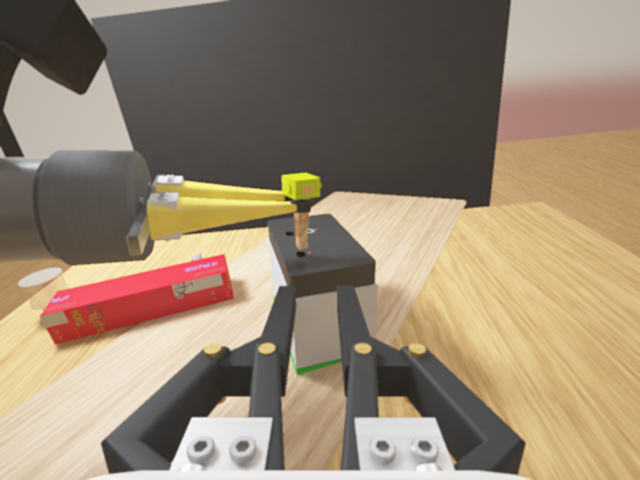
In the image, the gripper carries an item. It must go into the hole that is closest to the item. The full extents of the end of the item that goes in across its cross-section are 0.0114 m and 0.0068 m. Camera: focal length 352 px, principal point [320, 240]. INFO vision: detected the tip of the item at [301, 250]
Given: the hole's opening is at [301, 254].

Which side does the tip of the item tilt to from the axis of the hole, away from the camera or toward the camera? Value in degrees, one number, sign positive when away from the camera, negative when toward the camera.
-2
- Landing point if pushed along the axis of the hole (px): [302, 256]
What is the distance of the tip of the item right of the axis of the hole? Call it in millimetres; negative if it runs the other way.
1
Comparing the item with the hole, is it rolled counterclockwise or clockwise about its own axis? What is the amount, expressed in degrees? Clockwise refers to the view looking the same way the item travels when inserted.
Hard to tell from this view: probably between 12° clockwise and 21° counterclockwise. I'd look again from closer, or from another side.
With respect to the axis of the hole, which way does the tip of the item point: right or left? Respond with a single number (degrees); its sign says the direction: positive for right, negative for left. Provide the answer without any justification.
-2
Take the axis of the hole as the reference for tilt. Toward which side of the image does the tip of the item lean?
Left
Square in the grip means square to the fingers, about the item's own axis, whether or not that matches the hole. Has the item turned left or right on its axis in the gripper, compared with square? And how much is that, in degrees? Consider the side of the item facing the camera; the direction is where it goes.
Hard to tell from this view: somewhere between 10° left and 24° right. A closer look or another angle would help.
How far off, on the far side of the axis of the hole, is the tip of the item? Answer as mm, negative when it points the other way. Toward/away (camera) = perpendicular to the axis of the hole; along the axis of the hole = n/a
-5
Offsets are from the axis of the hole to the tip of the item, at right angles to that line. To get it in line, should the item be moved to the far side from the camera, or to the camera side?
To the far side from the camera, 5 mm.
